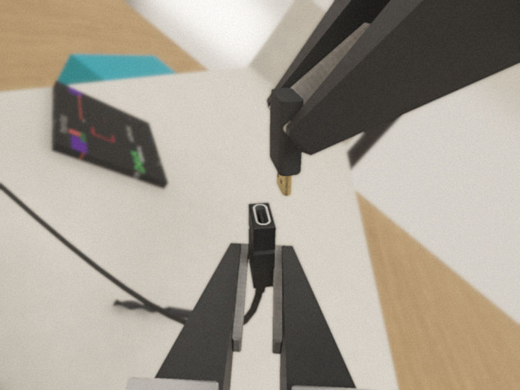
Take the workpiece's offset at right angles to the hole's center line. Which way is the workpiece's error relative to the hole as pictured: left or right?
Right

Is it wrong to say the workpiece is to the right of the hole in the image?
No

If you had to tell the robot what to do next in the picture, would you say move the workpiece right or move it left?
I'd say move it left.

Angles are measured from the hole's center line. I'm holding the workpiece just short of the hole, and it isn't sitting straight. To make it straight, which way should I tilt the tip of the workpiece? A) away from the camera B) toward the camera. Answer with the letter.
A

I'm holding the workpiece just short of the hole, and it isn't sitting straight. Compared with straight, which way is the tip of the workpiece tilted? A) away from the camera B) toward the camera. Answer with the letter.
B

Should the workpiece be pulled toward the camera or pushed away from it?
pulled

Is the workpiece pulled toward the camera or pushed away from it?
pushed
